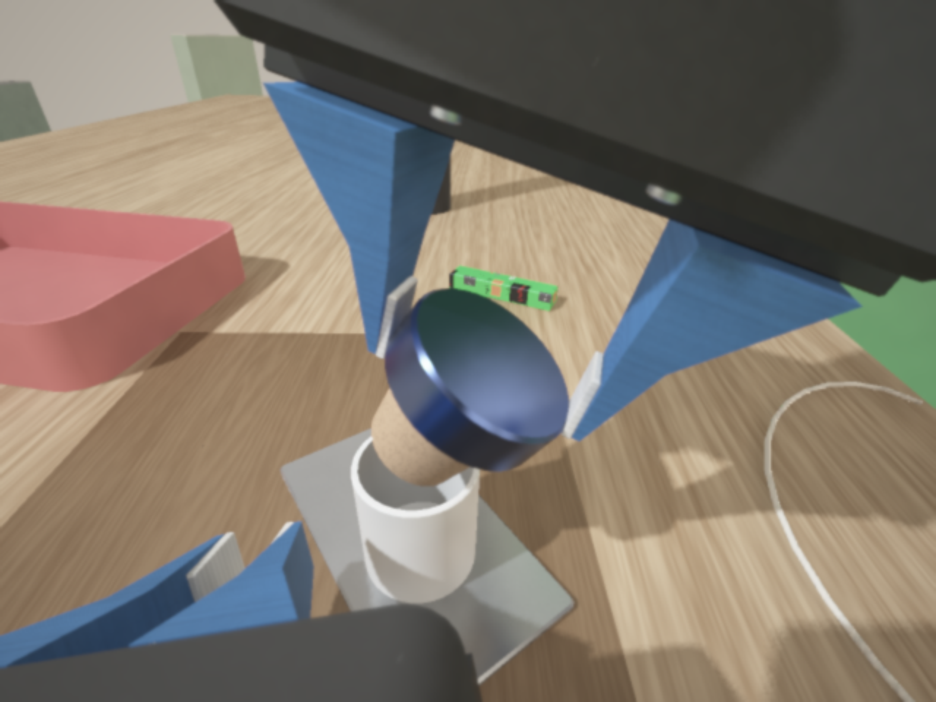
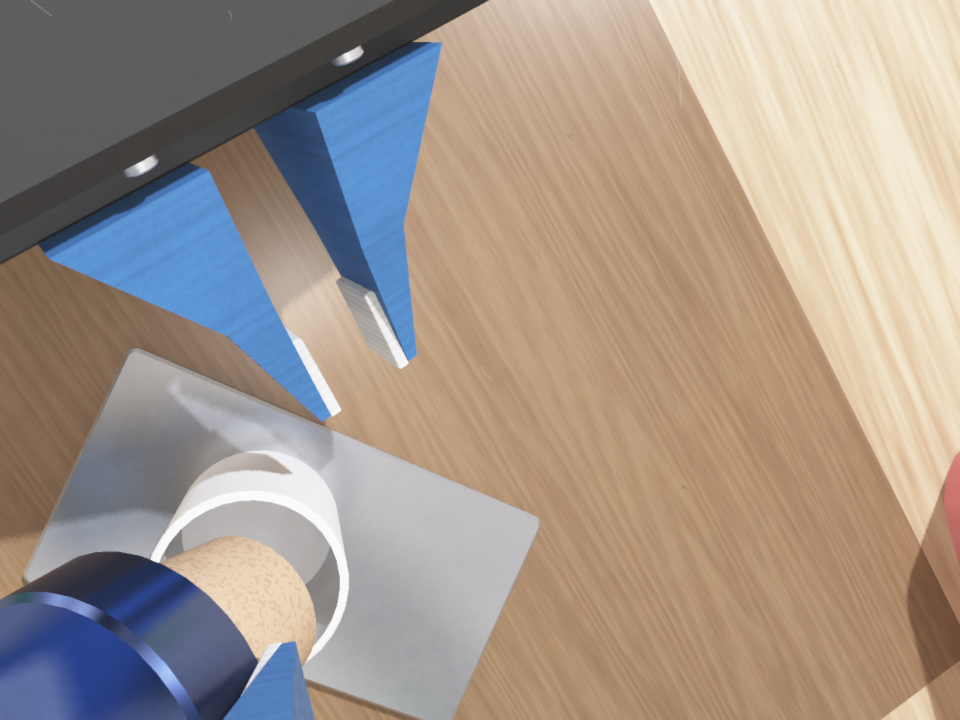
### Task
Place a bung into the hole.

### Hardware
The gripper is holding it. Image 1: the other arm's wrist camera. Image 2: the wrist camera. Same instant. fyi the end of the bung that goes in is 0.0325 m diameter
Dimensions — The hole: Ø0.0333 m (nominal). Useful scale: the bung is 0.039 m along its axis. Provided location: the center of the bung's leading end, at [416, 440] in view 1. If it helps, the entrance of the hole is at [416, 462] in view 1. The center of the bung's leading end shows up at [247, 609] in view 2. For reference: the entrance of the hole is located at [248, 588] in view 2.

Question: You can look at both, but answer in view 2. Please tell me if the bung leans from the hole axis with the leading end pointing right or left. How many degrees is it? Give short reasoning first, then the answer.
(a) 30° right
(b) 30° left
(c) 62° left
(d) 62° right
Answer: Leading end at [247, 609]
30 mm back along its center line: [123, 712]
If it were straight, that would be at [235, 687]
The difference has a component of 109.0 px left
At about 7.35 px/mm, that's 109.0 / 7.35 = 14.8 mm
Its rear end leans asin(14.8 / 30) = 30° that way, so its leading end points right
Final answer: a
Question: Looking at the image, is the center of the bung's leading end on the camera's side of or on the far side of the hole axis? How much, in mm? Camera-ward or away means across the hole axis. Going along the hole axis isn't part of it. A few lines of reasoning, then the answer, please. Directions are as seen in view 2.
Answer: View 2: leading end at [247, 609], hole at [248, 588]
View 1: leading end at [416, 440], hole at [416, 462]
Let g be the gap along the axis, d the offset away from view 2's camera, and s the offset to the right in view 2
s ≈ 0.4 mm
In view 2 it looks 3.4 mm out along the axis: 0.33 g + 0.94 d = 3.4
In view 1 it looks 6.0 mm out along the axis: 0.69 g + 0.5 d + 0.53 s = 6.0
Solving: g = 7.7 mm, d = 0.9 mm
Final answer: far side, 0.9 mm
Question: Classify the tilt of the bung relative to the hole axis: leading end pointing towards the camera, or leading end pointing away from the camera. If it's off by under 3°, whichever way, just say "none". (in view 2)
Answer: towards
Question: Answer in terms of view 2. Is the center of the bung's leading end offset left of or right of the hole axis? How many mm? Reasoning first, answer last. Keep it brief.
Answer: Leading end at [247, 609], hole at [248, 588]
Gap along the axis ≈ 7.7 mm
Pushed straight in, it lands at [250, 593]
Its miss has a component of 2.3 px right
Scale that way ≈ 5.56 px/mm
Offset = 2.3 / 5.56 = 0.4 mm
Final answer: right, 0.4 mm
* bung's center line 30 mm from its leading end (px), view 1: [476, 378]
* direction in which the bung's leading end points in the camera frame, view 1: [-0.55, 0.62, 0.56]
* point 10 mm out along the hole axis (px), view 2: [245, 608]
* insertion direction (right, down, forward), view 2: [-0.21, -0.08, 0.97]
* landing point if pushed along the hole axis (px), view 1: [417, 460]
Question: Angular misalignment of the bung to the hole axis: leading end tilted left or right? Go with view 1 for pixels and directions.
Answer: left
